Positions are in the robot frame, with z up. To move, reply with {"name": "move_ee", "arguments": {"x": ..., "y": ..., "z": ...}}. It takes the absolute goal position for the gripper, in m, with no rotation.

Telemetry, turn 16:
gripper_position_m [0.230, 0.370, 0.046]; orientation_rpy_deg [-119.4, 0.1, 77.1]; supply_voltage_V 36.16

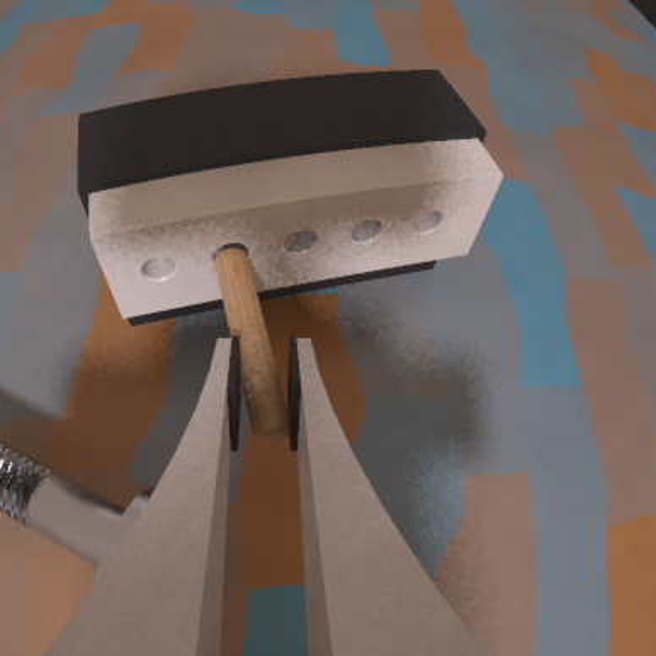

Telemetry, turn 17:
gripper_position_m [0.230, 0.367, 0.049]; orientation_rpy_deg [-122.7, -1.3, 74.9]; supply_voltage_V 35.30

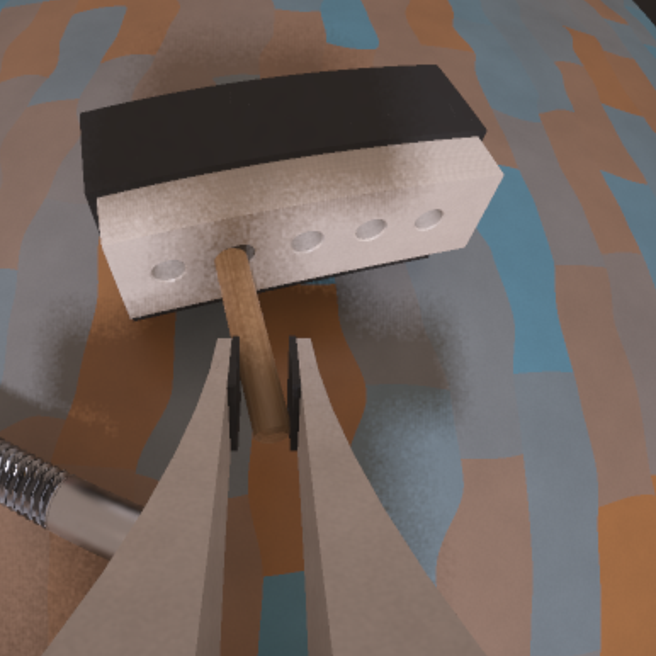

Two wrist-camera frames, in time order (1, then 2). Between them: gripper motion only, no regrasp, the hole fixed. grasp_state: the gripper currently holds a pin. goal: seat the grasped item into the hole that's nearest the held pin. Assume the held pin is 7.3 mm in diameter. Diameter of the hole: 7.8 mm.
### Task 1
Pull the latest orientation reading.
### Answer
[-122.7, -1.3, 74.9]
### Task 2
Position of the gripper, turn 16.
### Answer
[0.230, 0.370, 0.046]
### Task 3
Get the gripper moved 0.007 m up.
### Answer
{"name": "move_ee", "arguments": {"x": 0.230, "y": 0.367, "z": 0.056}}
